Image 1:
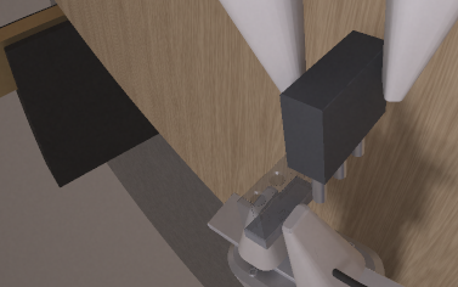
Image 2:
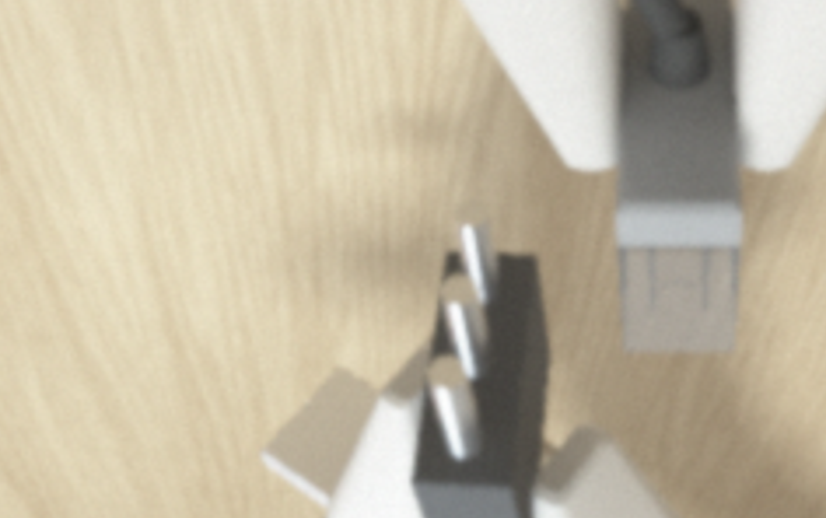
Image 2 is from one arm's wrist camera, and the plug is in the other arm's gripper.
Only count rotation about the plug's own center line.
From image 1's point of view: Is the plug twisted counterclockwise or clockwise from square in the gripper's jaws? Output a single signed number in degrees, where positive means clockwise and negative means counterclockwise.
+30.9
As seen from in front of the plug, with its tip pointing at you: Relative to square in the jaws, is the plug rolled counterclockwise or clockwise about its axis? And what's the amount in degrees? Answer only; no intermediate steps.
counterclockwise, 30.9°
